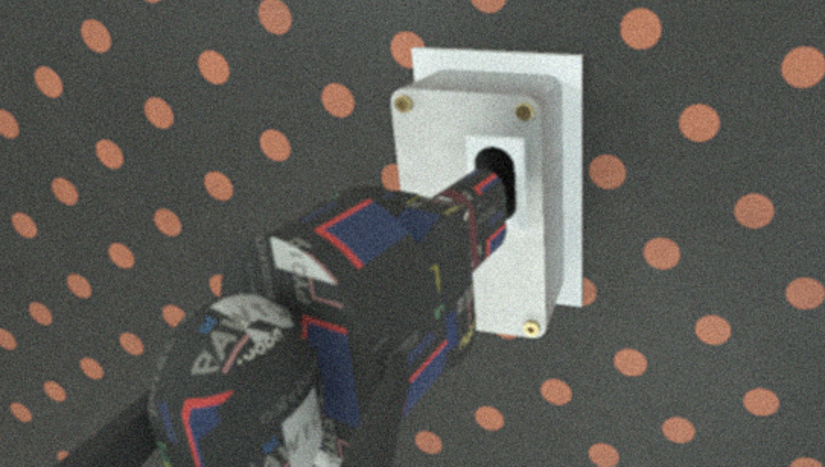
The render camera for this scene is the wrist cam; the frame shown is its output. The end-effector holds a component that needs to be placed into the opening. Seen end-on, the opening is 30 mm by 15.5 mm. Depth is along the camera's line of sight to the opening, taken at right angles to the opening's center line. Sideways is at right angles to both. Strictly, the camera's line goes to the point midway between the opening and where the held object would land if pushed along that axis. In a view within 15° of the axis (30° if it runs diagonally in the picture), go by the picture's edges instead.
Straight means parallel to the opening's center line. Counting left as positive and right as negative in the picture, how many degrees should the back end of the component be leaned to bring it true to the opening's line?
-9°
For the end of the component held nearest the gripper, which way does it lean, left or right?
left
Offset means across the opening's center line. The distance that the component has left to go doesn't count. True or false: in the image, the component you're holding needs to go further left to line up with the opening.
True
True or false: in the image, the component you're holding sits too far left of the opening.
False
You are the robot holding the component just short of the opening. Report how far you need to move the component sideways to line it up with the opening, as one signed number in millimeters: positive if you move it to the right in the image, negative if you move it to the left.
-2.9 mm
